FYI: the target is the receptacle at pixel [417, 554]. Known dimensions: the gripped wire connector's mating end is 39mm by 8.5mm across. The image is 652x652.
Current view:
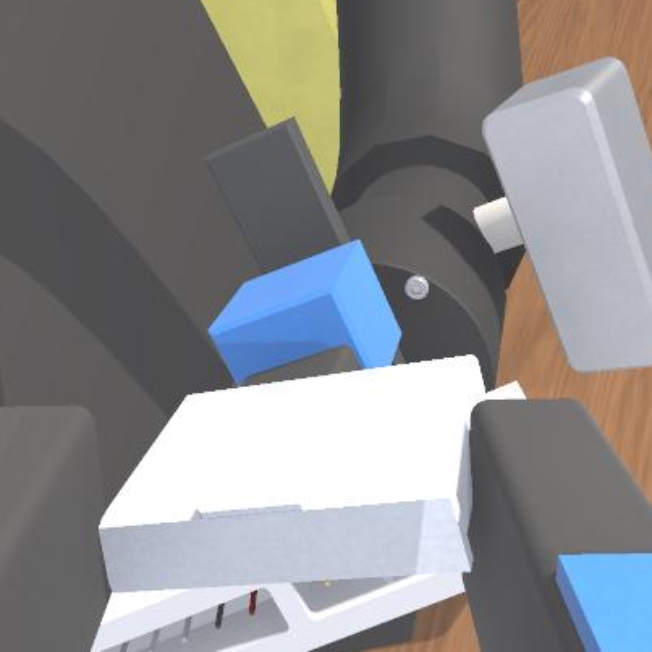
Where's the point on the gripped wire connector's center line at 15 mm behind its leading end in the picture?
(300, 473)

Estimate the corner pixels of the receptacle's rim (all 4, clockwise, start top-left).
(287, 577), (529, 481), (549, 530), (311, 622)

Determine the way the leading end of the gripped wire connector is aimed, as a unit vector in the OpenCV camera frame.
[0.23, -0.53, 0.81]

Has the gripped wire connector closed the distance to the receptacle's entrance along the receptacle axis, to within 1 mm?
no

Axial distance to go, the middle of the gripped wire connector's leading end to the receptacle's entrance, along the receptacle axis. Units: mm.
13.0 mm

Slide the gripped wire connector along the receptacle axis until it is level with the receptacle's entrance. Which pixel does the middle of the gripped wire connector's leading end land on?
(330, 367)

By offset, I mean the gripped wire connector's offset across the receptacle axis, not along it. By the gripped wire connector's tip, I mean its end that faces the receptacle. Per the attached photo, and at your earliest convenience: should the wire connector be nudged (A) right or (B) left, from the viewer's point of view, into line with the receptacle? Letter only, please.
A

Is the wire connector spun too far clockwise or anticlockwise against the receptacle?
clockwise

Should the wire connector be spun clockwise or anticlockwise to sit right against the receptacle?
anticlockwise

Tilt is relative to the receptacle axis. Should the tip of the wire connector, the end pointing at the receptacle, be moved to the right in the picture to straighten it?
No

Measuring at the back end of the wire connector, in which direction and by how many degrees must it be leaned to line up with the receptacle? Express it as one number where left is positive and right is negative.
-15.8°

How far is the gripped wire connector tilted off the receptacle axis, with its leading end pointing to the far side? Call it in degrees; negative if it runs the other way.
-8.0

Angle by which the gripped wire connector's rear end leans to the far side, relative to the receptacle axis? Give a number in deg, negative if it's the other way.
8.0

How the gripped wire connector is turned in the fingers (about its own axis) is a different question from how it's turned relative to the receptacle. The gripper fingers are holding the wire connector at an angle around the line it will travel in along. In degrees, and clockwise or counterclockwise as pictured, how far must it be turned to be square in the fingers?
16.3 degrees, clockwise

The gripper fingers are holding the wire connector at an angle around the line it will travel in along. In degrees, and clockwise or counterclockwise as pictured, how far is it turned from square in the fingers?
16.3 degrees, counterclockwise

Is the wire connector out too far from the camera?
No
